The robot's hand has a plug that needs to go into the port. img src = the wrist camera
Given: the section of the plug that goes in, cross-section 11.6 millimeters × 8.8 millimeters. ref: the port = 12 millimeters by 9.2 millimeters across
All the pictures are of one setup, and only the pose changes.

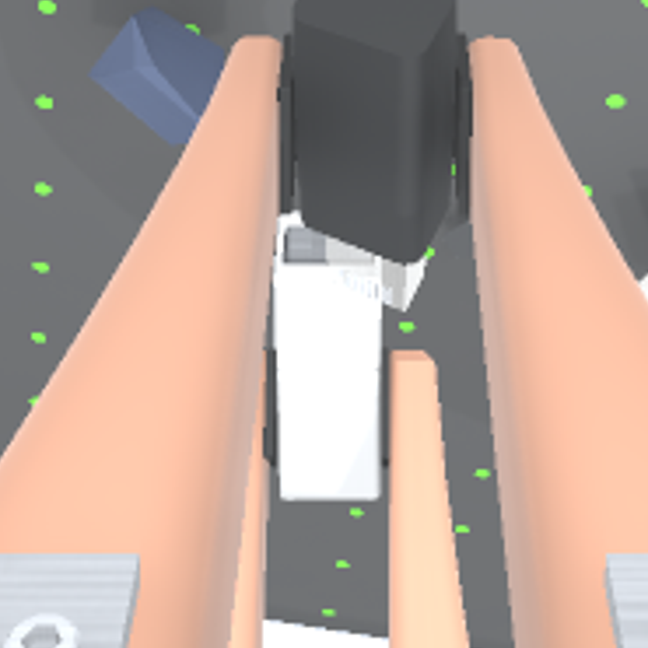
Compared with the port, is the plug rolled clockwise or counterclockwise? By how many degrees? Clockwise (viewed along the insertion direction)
24.6° clockwise
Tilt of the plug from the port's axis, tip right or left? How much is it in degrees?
0.6° right
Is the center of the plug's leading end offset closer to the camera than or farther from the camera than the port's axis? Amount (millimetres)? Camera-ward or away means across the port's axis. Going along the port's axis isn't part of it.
8 mm closer
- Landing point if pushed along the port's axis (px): [376, 285]

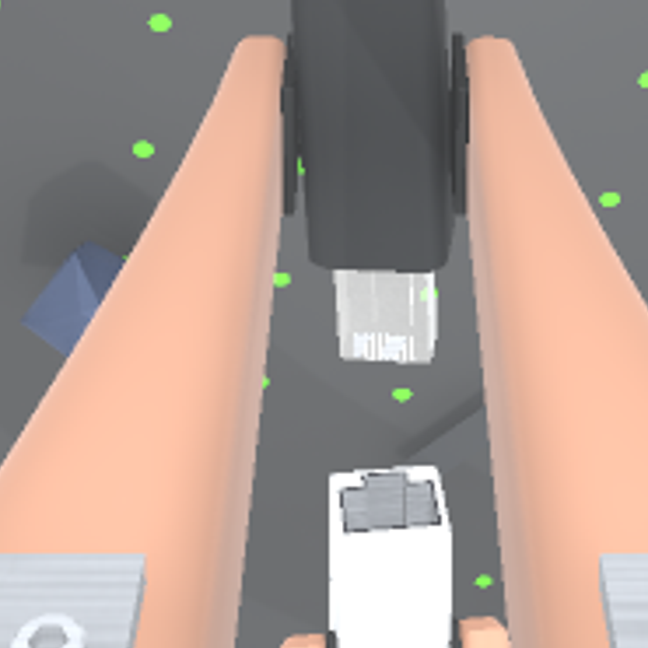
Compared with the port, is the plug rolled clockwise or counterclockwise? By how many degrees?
15.9° clockwise
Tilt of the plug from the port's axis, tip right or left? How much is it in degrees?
3.3° right
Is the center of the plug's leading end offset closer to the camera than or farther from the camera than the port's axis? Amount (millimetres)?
1 mm farther
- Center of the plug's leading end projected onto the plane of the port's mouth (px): [387, 498]

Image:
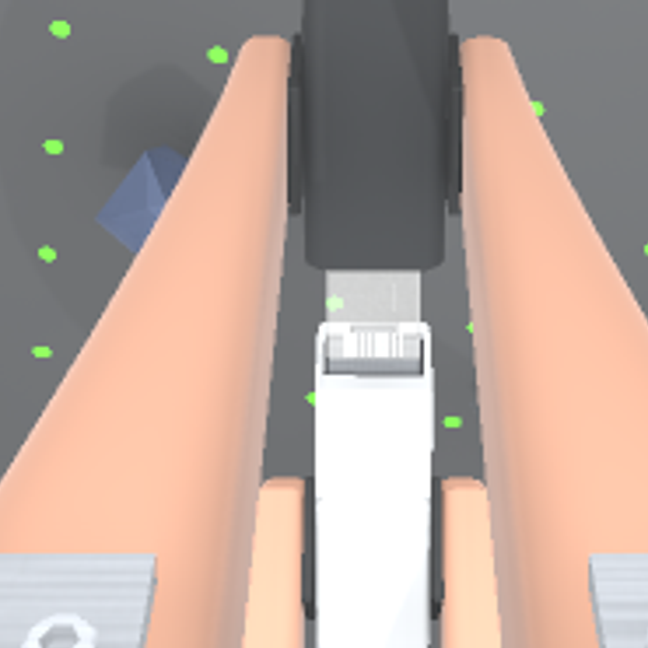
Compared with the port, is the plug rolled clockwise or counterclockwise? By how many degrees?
0.0°
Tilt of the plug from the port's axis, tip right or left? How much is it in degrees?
0.0°
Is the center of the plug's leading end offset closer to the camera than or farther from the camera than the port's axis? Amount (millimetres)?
0 mm
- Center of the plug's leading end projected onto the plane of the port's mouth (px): [373, 355]

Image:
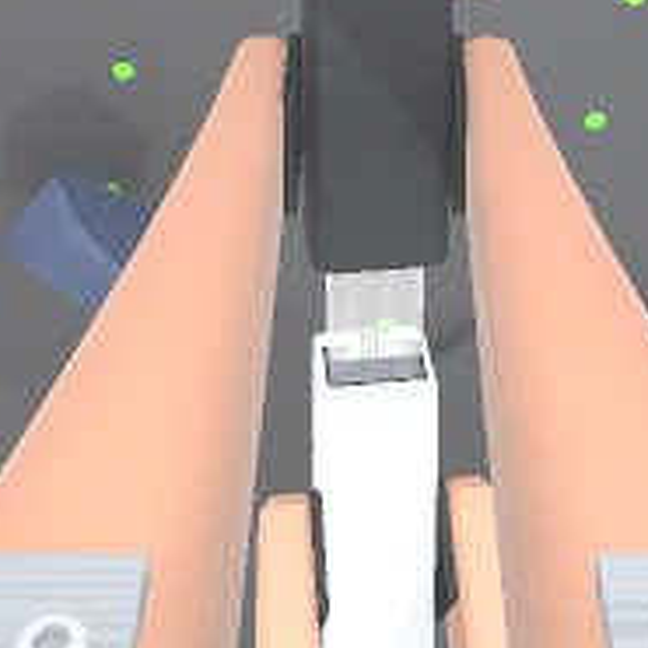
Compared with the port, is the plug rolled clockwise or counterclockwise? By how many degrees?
0.0°
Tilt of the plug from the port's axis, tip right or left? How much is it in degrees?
0.0°
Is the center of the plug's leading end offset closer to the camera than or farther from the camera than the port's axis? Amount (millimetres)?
0 mm
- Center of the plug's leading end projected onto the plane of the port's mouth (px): [373, 362]

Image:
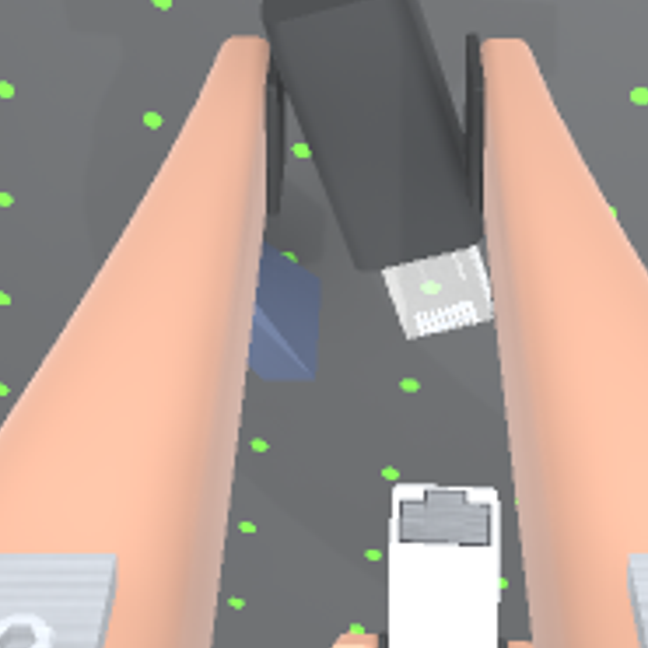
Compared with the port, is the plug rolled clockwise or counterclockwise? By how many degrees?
3.4° counterclockwise
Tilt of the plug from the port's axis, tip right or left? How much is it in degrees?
16.1° right
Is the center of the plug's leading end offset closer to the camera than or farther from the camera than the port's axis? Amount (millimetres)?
0 mm
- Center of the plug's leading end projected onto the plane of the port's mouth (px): [444, 522]
